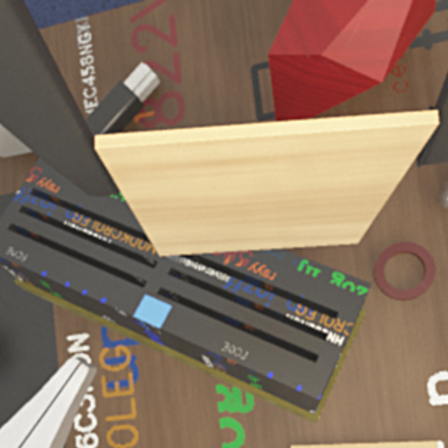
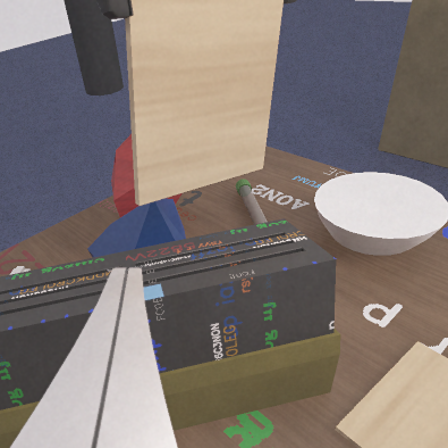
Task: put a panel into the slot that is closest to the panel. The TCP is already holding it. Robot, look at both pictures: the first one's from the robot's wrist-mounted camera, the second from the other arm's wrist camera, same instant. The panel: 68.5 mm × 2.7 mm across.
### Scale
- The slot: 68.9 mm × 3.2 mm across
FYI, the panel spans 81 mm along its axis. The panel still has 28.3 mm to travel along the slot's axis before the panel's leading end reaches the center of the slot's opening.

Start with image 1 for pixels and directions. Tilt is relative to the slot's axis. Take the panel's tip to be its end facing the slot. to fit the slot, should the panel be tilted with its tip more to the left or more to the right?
right
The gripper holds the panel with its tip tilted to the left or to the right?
The tip is tilted to the left.
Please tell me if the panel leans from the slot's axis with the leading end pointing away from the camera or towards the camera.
Away
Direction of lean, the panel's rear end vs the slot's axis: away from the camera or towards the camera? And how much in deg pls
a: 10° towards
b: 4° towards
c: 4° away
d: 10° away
a
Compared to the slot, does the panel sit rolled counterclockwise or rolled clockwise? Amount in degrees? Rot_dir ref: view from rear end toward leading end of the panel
Counterclockwise, 28°
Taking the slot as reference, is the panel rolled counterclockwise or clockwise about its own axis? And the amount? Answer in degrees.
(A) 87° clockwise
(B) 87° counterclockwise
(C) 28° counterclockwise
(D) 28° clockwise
C
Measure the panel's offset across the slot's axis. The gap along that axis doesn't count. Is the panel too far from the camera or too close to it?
Too far from the camera, by 1.4 mm.
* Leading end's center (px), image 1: (257, 245)
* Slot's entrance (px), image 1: (255, 282)
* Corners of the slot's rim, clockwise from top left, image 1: (181, 247), (338, 311), (335, 319), (177, 254)
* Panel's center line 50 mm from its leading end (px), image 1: (260, 189)
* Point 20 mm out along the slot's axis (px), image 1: (252, 260)
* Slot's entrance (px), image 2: (211, 248)
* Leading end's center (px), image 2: (205, 184)
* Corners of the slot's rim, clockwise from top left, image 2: (135, 262), (283, 232), (286, 234), (135, 265)
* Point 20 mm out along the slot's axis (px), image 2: (206, 205)
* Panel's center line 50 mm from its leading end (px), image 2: (211, 48)
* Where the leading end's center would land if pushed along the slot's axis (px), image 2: (212, 246)
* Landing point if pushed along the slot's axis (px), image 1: (261, 278)
